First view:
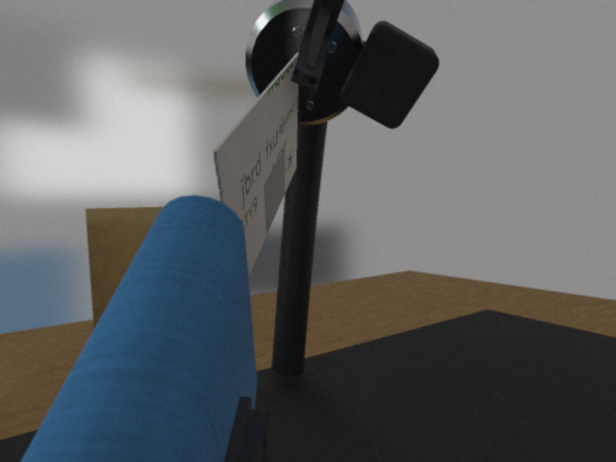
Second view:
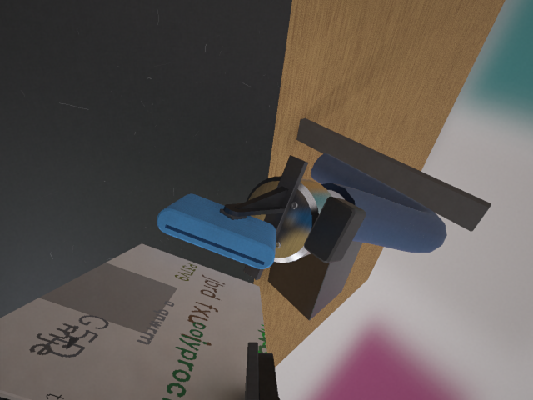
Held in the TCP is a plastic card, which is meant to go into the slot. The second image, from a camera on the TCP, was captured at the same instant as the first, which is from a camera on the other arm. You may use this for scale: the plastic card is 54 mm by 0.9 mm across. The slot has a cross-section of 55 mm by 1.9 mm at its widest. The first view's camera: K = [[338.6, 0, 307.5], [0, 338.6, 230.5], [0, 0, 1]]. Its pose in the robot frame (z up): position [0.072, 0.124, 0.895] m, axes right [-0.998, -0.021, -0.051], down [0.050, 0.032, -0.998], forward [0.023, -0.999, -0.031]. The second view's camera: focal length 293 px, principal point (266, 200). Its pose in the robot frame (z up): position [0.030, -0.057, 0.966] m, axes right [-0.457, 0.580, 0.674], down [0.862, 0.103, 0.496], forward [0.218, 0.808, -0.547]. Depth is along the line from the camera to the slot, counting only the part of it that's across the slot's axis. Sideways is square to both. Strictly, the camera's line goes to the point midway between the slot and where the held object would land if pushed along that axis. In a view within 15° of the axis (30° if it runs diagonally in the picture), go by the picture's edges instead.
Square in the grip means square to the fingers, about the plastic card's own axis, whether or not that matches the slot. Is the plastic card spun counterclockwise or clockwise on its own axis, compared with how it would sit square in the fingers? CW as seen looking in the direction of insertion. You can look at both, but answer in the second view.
Clockwise
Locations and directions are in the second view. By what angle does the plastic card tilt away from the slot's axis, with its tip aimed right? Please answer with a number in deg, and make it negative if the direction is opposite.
0
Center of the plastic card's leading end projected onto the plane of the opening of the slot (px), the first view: (207, 317)
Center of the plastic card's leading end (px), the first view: (227, 240)
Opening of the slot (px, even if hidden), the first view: (207, 316)
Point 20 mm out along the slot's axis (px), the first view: (223, 253)
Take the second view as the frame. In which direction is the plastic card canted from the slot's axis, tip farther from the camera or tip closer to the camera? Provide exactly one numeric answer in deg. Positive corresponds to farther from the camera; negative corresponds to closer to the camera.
12
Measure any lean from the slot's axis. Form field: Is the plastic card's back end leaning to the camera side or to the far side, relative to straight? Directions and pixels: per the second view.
The back end leans 12° to the camera side.
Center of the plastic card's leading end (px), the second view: (201, 266)
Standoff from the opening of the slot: 25.5 mm
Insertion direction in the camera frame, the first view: [0.01, 0.63, -0.78]
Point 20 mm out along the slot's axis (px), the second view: (205, 261)
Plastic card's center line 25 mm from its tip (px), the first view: (255, 189)
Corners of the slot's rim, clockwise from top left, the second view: (166, 224), (264, 261), (262, 264), (165, 227)
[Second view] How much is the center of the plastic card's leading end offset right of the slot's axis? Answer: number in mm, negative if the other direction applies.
-0.3
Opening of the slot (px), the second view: (215, 244)
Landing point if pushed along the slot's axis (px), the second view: (214, 244)
